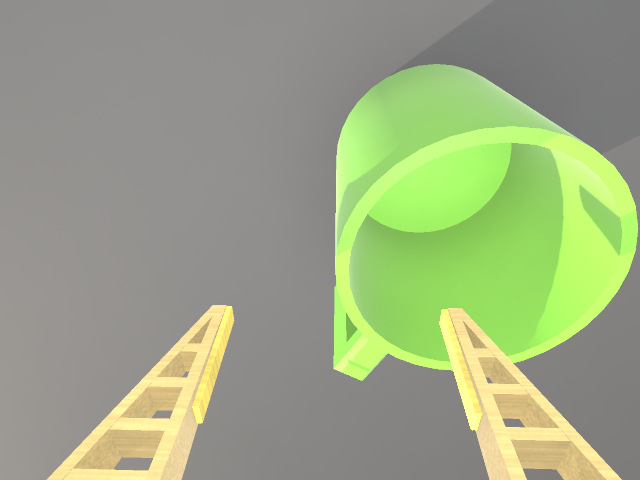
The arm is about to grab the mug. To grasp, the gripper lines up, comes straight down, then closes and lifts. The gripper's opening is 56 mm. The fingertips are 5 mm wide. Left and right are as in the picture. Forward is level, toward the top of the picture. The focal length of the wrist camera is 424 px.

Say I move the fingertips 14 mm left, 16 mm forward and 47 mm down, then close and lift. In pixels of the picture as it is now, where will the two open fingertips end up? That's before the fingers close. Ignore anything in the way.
(217, 186) and (378, 187)

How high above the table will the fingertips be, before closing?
37 mm

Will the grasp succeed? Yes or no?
Yes
